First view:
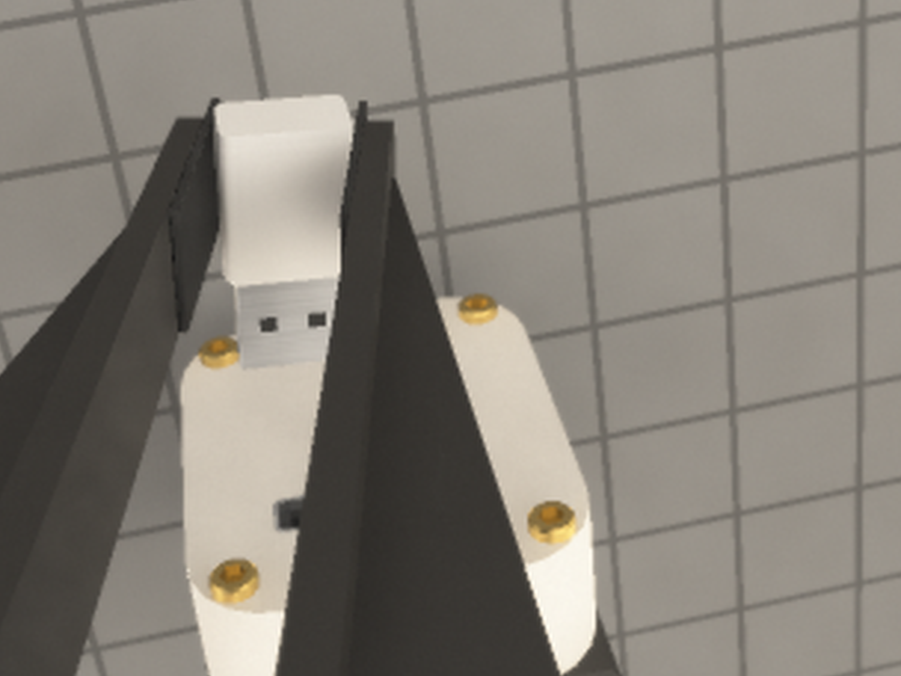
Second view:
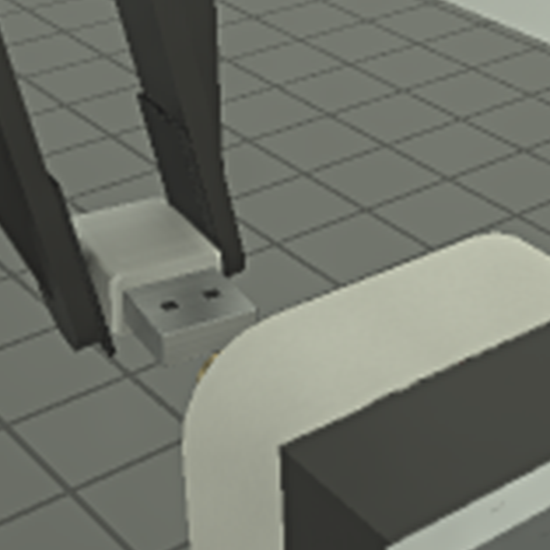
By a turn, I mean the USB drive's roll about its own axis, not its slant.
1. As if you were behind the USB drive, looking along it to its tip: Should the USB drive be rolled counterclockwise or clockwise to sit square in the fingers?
Clockwise
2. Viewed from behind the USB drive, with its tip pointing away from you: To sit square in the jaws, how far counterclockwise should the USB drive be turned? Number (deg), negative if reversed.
-13
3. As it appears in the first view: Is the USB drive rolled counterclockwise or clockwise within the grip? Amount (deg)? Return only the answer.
13° counterclockwise
